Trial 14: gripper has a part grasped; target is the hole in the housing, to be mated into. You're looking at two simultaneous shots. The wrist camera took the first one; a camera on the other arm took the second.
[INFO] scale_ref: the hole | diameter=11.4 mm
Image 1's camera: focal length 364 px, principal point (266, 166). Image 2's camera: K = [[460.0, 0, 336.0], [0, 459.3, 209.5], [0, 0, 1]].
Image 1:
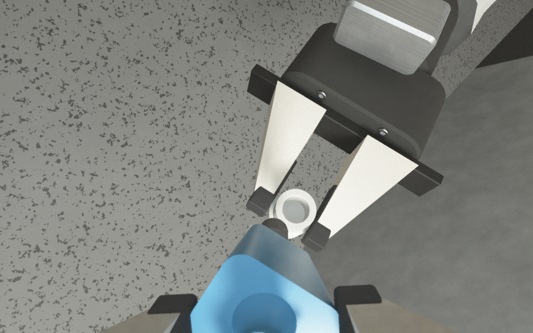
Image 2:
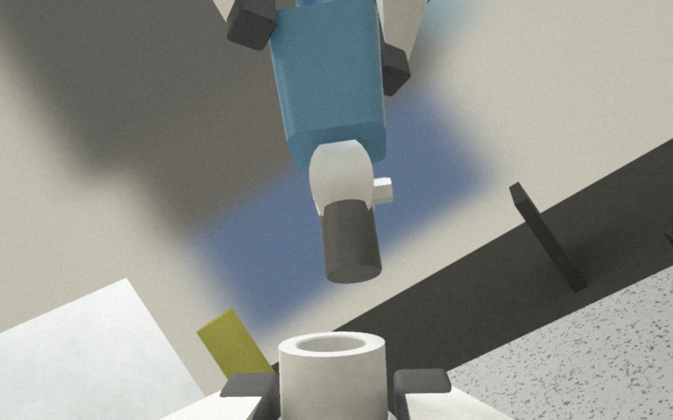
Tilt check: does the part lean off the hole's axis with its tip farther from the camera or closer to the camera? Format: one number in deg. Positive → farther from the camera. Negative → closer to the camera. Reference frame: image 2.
-23
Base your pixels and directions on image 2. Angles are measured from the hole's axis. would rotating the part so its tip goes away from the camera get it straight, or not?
yes
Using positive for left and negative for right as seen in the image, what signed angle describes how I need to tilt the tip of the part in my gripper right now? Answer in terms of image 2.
4°
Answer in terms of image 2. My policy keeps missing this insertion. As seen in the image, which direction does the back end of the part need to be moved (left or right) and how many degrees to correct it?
Right, 4 degrees
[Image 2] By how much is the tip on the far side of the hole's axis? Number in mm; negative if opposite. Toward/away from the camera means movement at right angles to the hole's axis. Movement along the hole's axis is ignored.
14.1
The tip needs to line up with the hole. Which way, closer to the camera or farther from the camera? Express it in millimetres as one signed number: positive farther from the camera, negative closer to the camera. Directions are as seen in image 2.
-14.1
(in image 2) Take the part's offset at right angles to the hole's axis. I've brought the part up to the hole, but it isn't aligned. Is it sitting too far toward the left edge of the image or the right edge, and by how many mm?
The right edge, 4.4 mm
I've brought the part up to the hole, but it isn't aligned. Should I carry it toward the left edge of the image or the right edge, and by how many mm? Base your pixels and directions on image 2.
The left edge, 4.4 mm
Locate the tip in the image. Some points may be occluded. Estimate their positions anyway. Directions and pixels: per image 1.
(273, 231)
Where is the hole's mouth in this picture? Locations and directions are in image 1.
(296, 209)
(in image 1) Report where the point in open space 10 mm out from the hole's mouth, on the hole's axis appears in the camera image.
(300, 205)
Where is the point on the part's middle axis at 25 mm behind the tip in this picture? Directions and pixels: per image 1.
(271, 255)
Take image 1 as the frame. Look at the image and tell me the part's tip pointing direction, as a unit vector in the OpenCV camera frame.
[0.05, -0.12, 0.99]
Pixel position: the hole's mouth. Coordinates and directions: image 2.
(331, 342)
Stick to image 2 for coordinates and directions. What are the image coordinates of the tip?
(354, 274)
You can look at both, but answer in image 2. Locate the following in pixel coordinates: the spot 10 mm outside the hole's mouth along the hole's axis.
(329, 280)
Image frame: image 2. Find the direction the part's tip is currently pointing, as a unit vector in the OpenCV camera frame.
[0.10, 0.89, -0.45]
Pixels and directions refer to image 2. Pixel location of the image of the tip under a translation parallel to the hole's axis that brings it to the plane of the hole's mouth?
(356, 325)
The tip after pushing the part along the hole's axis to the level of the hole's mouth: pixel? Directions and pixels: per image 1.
(270, 234)
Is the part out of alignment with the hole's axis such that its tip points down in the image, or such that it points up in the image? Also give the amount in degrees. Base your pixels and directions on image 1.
22° up
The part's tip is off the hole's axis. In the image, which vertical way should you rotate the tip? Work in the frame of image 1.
Down
